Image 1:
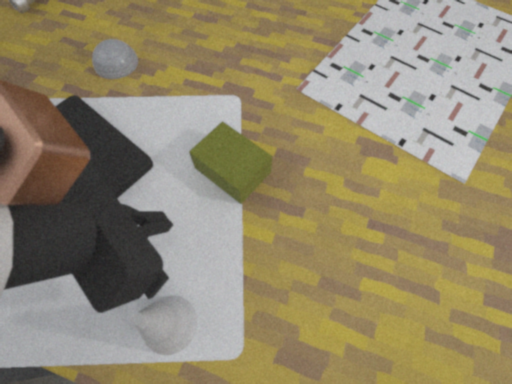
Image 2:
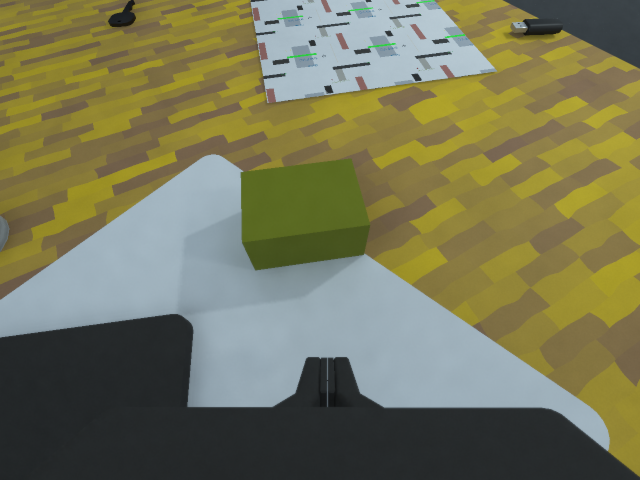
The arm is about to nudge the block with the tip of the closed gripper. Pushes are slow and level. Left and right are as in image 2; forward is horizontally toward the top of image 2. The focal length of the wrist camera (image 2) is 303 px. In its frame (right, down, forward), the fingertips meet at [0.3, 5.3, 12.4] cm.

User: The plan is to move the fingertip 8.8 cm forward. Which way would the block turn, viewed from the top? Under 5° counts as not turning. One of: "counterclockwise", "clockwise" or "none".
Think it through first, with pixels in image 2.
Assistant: The push goes from [327, 369] to [324, 200].
In image 2, it goes mostly up.
The center of mass is at [303, 214]. Projected to the push's height, it's at [302, 203].
The push's line passes right of the center of mass.
Pushing up, right of the center of mass, turns it counterclockwise.
Answer: counterclockwise
